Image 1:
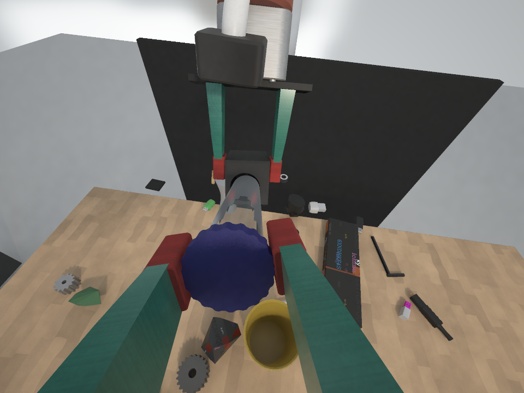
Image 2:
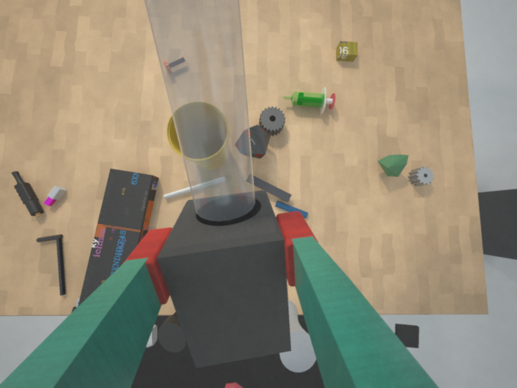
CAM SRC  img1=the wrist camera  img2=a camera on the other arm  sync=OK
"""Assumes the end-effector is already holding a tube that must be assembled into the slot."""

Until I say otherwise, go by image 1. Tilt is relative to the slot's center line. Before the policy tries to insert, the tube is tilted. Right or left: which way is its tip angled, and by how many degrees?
Right, 2 degrees
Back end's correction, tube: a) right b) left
a
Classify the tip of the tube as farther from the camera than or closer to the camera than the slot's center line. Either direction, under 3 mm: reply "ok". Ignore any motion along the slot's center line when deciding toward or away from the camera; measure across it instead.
ok
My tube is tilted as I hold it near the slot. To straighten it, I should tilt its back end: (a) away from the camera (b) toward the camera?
a
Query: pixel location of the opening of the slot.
(244, 187)
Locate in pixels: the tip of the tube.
(246, 188)
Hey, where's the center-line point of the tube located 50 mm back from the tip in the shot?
(243, 202)
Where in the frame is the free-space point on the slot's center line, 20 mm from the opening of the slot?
(244, 194)
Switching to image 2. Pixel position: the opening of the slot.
(228, 208)
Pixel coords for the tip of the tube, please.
(226, 205)
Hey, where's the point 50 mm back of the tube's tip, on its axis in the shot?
(205, 79)
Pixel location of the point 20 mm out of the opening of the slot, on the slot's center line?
(221, 165)
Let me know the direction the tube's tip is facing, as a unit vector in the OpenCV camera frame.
[0.06, 0.87, 0.49]
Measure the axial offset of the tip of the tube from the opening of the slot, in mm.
1.7 mm
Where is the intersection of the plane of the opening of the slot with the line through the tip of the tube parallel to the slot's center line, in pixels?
(226, 208)
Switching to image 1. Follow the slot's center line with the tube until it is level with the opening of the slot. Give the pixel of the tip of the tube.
(246, 188)
